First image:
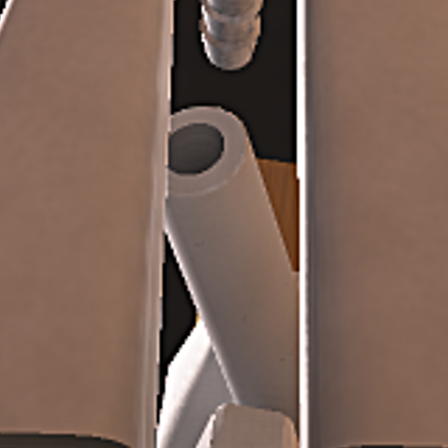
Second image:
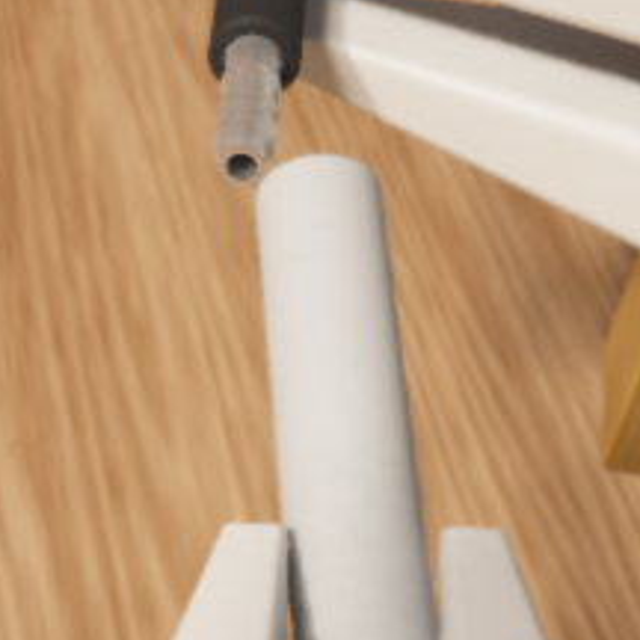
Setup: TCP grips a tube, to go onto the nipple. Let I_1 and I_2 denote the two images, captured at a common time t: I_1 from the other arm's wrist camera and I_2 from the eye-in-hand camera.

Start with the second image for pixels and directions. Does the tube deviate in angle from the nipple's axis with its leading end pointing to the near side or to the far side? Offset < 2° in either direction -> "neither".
Near side
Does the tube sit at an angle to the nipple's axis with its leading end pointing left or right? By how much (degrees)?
8.2° left
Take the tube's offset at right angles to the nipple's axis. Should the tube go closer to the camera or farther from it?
Farther
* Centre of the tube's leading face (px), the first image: (193, 148)
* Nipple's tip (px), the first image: (229, 49)
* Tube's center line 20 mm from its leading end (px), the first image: (240, 277)
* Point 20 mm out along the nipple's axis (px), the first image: (225, 160)
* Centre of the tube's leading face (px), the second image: (318, 194)
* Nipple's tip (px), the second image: (241, 167)
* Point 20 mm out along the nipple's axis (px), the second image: (224, 320)
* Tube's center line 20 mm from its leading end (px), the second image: (340, 403)
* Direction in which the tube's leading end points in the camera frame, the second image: [-0.10, -0.90, 0.42]
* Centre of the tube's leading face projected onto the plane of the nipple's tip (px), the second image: (321, 146)
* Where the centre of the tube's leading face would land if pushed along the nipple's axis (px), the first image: (193, 110)
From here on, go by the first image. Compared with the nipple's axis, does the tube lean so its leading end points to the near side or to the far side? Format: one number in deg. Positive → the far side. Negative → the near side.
+9.0
